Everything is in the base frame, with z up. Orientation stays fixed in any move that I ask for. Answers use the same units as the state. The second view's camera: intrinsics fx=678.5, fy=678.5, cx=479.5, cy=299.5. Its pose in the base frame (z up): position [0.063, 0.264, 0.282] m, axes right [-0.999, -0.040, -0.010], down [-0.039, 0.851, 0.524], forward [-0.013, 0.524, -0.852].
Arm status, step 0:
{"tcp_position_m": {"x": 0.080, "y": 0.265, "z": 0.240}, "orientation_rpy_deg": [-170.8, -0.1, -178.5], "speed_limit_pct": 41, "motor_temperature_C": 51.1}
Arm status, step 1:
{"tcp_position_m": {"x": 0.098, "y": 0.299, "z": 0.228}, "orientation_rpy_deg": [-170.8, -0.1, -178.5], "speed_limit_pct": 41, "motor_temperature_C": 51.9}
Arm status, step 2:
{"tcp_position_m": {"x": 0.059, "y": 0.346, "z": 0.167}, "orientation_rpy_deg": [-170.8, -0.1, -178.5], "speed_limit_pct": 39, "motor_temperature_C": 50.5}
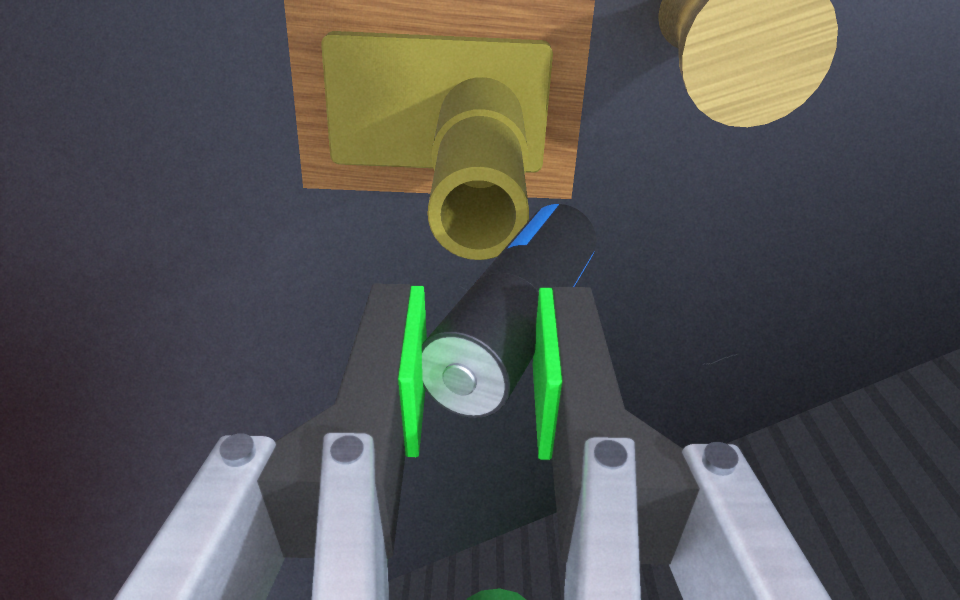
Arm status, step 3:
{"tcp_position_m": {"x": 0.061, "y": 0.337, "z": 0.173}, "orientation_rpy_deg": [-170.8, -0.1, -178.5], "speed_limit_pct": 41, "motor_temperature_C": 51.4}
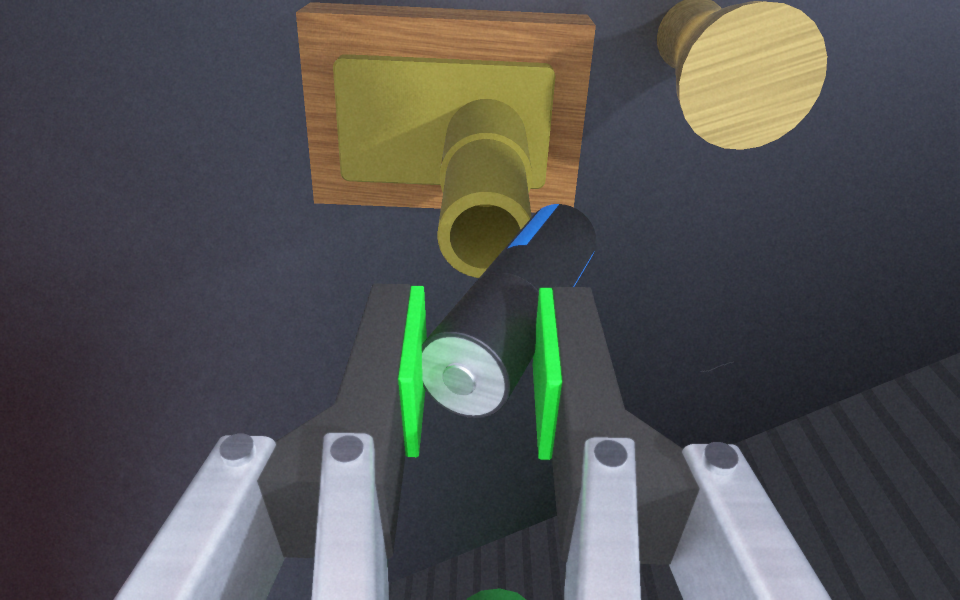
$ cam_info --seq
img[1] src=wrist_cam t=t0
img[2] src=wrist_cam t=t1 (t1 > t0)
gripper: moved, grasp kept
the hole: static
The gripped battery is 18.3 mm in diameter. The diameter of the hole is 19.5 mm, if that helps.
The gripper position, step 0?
{"x": 0.080, "y": 0.265, "z": 0.240}

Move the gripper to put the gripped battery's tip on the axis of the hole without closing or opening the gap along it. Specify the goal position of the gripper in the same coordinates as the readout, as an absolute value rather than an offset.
{"x": 0.080, "y": 0.343, "z": 0.173}

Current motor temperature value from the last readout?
51.4 C

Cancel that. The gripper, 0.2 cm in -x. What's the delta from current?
{"x": -0.002, "y": 0.000, "z": 0.000}
